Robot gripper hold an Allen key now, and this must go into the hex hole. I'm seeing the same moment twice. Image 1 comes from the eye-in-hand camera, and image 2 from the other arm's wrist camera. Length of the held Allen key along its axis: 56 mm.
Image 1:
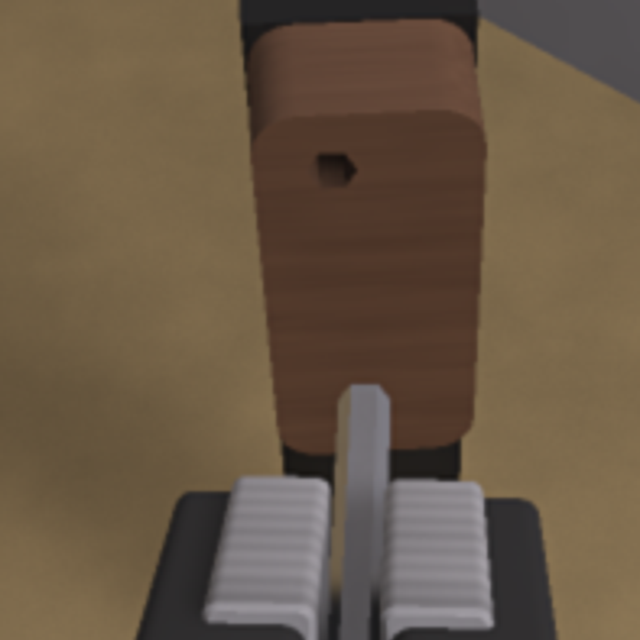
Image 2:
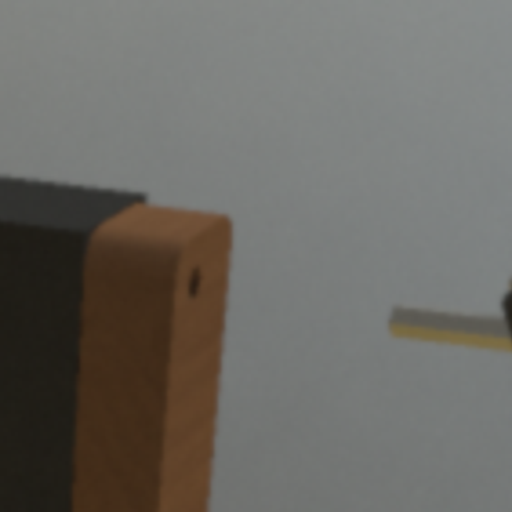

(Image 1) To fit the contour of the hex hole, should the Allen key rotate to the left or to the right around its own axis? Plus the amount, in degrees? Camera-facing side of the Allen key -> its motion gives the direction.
1° left

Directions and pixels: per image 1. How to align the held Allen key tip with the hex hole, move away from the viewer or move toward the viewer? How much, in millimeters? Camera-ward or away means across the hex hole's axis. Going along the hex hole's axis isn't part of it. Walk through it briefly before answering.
Image 1: tip at (364, 397), hex hole at (331, 171)
Image 2: tip at (393, 319), hex hole at (194, 283)
Let g be the gap along the axis, d the offset away from image 1's camera, and s the offset to the right in image 1
s ≈ 1.6 mm
In image 1 it looks 22.1 mm out along the axis: 0.67 g + 0.74 d = 22.1
In image 2 it looks 30.1 mm out along the axis: 0.95 g + 0.1 d + 0.3 s = 30.1
Solving: g = 31.0 mm, d = 1.8 mm
So: 1.8 mm toward

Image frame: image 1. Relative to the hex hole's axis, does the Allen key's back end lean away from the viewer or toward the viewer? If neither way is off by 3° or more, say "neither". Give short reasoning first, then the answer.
If it were straight, the Allen key would be seen about 49° from end-on
It's seen about 47° from end-on
Its back end leans 49 - 47 = 2° toward the viewer, so its tip points away from the viewer
So: neither

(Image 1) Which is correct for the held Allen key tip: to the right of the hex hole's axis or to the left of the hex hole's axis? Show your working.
Tip at (364, 397), hex hole at (331, 171)
Gap along the axis ≈ 31.0 mm
Pushed straight in, it lands at (347, 181)
Its miss has a component of 14.8 px to the right
Scale that way ≈ 9.19 px/mm
Offset = 14.8 / 9.19 = 1.6 mm
So: right

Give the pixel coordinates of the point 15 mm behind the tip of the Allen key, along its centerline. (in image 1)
(360, 513)

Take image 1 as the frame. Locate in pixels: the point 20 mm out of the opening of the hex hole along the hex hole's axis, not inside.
(341, 305)

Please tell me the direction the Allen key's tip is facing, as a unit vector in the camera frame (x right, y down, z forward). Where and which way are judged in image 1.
[0.01, -0.81, 0.59]

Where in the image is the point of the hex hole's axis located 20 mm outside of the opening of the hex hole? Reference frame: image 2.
(320, 301)

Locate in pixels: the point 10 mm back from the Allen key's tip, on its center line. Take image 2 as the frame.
(458, 327)

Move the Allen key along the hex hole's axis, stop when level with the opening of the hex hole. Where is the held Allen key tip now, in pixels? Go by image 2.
(197, 291)

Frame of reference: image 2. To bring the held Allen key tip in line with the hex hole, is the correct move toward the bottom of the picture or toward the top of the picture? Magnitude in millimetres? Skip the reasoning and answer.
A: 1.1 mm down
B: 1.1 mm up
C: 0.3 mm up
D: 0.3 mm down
B

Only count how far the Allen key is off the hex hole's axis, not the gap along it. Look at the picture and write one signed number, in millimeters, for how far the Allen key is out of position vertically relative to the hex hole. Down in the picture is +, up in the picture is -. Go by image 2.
+1.1 mm
